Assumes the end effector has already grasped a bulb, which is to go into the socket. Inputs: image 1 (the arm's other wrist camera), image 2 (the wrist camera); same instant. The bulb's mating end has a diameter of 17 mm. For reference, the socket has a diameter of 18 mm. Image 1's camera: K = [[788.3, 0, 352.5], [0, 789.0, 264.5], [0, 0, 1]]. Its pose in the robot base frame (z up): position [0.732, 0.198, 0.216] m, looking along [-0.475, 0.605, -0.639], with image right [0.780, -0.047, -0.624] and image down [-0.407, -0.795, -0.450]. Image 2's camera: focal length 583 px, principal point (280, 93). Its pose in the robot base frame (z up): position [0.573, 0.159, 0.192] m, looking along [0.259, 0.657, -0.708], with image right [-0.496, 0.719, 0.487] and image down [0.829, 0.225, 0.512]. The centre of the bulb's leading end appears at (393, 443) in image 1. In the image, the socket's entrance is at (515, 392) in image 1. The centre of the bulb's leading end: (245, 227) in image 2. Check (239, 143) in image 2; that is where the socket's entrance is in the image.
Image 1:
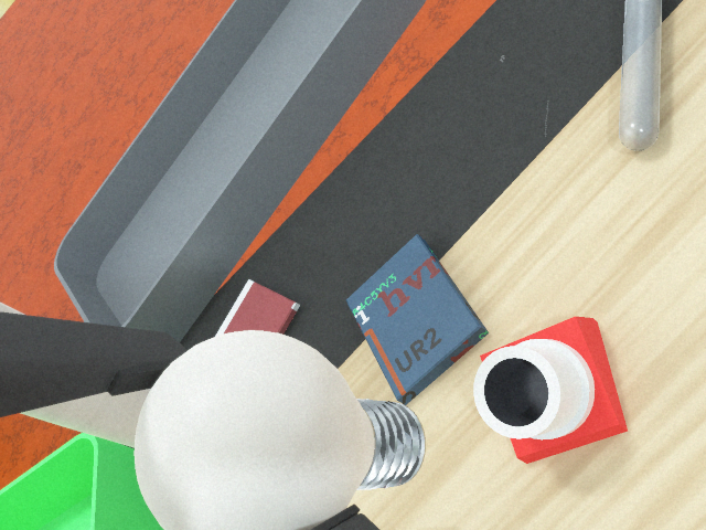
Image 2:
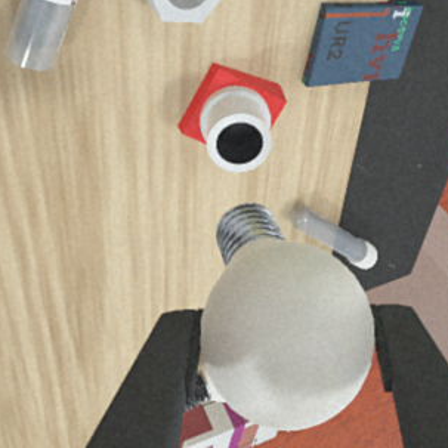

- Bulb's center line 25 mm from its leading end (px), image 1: (308, 443)
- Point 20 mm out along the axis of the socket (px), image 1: (484, 396)
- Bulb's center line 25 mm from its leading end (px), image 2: (270, 288)
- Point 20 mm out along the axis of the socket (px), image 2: (244, 170)
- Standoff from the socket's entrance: 62.0 mm
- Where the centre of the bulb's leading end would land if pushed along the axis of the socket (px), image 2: (229, 129)
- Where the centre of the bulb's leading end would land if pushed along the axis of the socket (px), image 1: (512, 419)
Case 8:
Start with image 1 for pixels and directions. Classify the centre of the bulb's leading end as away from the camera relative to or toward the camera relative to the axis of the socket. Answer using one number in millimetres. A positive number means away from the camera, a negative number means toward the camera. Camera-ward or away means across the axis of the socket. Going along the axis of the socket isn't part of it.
2.4
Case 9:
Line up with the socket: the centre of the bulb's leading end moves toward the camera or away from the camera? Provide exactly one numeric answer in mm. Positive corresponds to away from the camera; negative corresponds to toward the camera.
-2.4
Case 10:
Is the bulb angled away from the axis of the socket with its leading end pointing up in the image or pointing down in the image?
Down
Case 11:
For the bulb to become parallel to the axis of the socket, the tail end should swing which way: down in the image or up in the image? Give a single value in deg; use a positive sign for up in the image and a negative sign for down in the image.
-6
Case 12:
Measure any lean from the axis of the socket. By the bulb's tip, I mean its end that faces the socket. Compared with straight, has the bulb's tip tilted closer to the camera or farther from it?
Closer to the camera.
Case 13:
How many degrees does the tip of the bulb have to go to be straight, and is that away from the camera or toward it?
5°, away from the camera
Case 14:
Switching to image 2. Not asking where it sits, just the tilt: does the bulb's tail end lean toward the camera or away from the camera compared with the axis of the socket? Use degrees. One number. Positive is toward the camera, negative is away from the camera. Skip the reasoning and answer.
-1
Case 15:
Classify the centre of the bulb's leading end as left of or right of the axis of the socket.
Left
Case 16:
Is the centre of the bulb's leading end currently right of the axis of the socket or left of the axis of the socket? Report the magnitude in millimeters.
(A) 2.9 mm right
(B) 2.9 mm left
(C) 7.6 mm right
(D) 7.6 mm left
B
